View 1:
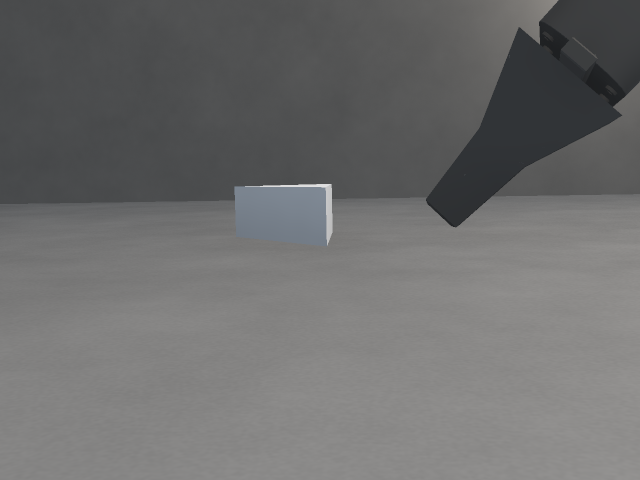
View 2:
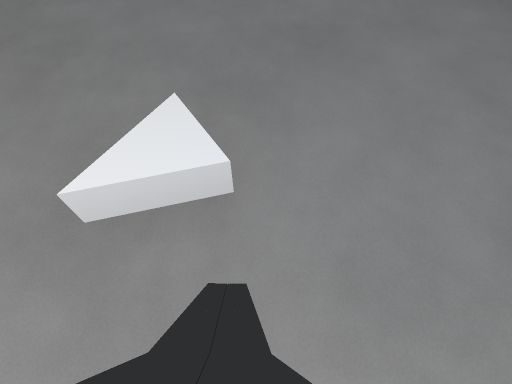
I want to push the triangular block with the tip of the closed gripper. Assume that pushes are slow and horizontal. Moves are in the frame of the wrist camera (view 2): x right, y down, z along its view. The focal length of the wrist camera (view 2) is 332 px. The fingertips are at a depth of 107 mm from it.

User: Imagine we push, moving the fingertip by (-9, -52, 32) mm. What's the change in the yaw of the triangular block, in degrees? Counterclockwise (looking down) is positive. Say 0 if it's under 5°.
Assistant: 36

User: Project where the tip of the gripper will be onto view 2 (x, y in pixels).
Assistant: (213, 157)

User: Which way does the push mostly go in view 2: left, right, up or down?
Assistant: up
